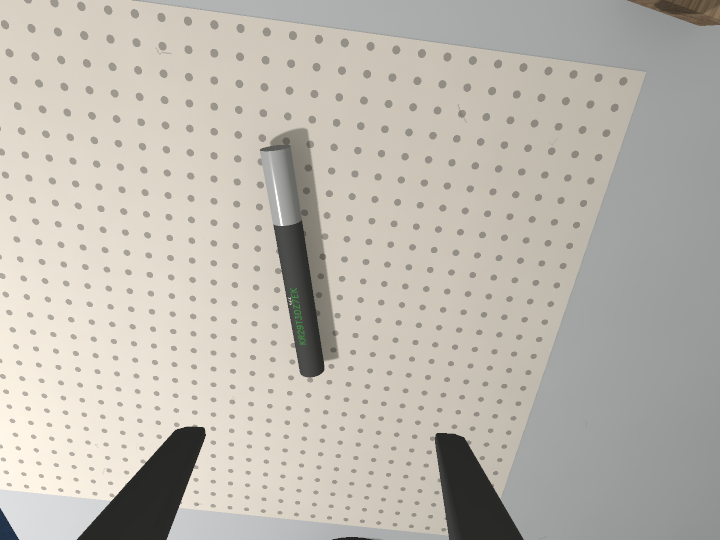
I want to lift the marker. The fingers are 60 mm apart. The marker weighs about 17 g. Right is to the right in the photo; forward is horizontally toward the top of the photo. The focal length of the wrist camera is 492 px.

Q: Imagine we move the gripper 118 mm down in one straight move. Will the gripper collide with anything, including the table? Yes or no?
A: No

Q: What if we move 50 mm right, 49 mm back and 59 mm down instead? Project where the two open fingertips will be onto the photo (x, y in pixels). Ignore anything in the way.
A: (385, 422) and (532, 426)

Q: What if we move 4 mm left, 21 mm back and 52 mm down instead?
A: (244, 375) and (404, 379)

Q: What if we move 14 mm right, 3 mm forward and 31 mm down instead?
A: (279, 355) and (469, 359)

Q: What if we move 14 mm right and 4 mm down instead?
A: (263, 421) and (486, 427)

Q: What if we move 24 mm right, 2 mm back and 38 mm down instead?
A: (313, 355) and (494, 360)

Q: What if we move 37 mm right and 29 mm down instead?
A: (352, 367) and (543, 372)
